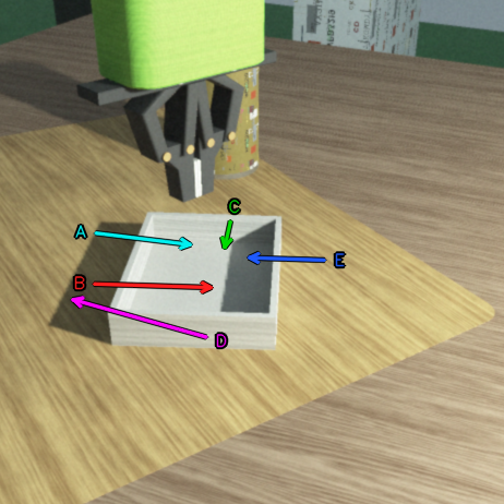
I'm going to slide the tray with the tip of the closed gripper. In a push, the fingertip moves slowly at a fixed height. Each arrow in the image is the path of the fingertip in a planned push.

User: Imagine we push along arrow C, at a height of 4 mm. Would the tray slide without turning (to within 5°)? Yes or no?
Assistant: Yes
